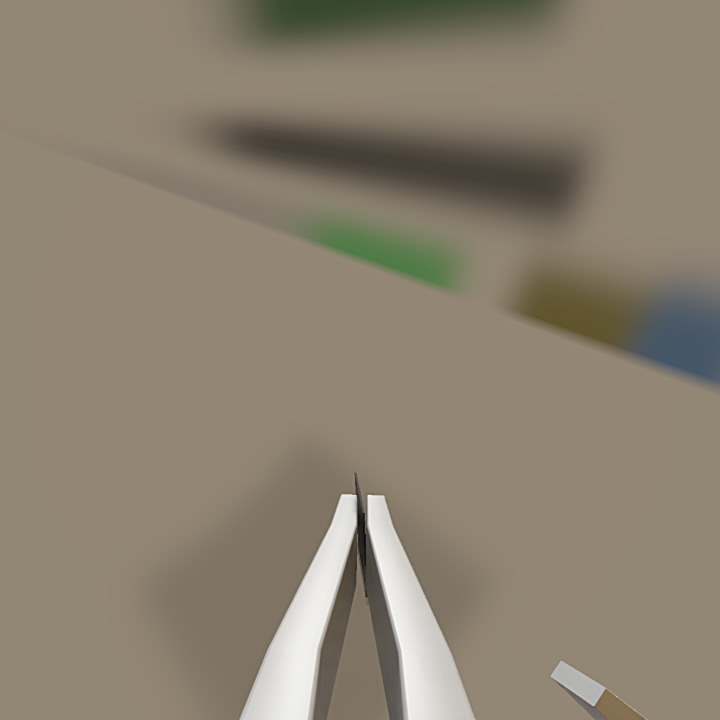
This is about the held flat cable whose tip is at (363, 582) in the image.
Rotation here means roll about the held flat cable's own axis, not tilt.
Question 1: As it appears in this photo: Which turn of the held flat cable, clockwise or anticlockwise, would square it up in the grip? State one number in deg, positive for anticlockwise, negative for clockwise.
-10

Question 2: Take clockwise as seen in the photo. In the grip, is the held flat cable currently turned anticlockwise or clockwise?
Anticlockwise
